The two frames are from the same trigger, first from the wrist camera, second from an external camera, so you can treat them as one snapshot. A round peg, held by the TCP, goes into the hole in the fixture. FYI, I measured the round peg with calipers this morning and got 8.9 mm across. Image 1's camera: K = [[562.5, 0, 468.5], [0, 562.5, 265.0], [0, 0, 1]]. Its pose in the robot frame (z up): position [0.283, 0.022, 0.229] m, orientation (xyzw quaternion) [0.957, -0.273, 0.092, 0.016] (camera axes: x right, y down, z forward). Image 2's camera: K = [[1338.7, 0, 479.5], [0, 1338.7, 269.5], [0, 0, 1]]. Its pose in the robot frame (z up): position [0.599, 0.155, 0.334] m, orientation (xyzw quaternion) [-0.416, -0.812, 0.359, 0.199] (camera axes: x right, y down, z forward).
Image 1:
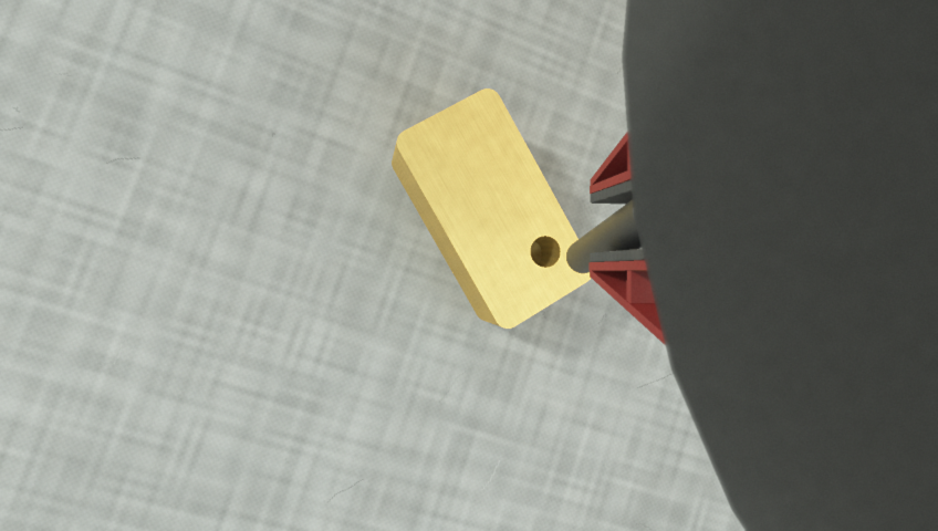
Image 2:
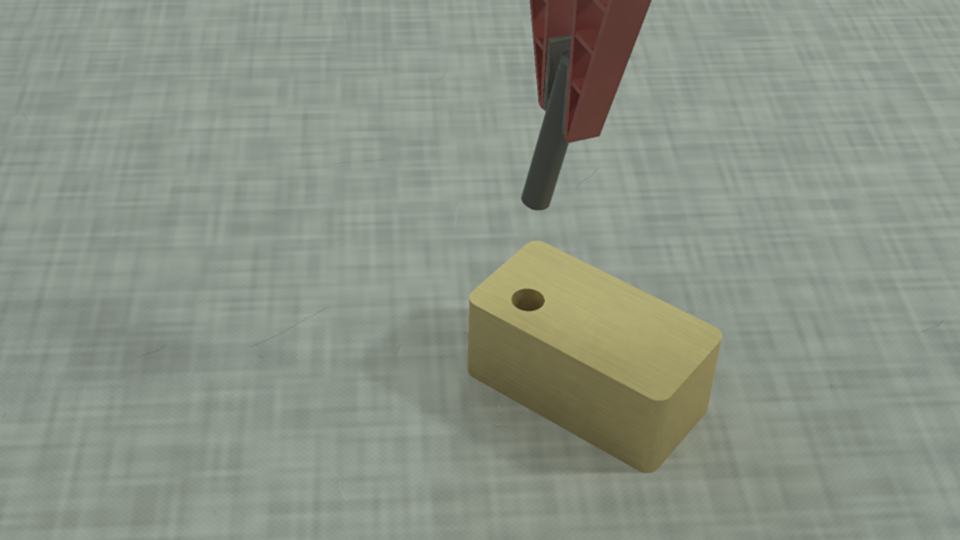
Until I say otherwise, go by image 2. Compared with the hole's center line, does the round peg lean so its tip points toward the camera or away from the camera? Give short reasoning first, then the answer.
Tip at (534, 202)
30 mm back along its center line: (558, 124)
If it were straight, that would be at (540, 119)
The difference has a component of 2.9 px toward the camera
At about 2.07 px/mm, that's 2.9 / 2.07 = 1.4 mm
Its rear end leans asin(1.4 / 30) = 3° that way, so its tip points away from the camera
Answer: away

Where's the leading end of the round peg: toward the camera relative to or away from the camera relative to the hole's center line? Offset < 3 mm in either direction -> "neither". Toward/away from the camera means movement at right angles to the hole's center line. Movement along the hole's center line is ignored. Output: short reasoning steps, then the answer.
Image 2: tip at (534, 202), hole at (527, 299)
Image 1: tip at (581, 257), hole at (545, 251)
Let g be the gap along the axis, d the offset away from image 2's camera, and s the offset to the right in image 2
s ≈ 0.2 mm
In image 2 it looks 28.7 mm out along the axis: 0.73 g + 0.68 d = 28.7
In image 1 it looks 9.2 mm out along the axis: 0.32 g - 0.54 d - 0.78 s = 9.2
Solving: g = 35.7 mm, d = 3.8 mm
Answer: away

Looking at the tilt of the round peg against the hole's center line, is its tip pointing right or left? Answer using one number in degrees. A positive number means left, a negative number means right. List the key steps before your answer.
Tip at (534, 202)
30 mm back along its center line: (558, 124)
If it were straight, that would be at (540, 119)
The difference has a component of 18.0 px right
At about 3.57 px/mm, that's 18.0 / 3.57 = 5.0 mm
Its rear end leans asin(5.0 / 30) = 10° that way, so its tip points left
Answer: 10
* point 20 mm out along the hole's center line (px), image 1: (567, 248)
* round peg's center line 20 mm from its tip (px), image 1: (603, 244)
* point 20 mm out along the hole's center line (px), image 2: (531, 251)
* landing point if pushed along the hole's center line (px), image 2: (529, 291)
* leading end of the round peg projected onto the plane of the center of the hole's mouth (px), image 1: (540, 261)

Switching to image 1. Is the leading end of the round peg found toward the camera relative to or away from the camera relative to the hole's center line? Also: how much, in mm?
2.2 mm toward

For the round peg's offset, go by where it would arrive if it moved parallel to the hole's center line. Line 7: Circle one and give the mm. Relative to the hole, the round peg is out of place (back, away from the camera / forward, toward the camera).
Forward, toward the camera, 2.2 mm

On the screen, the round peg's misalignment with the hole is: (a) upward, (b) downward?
(b) downward

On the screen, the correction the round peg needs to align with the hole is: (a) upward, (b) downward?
(a) upward
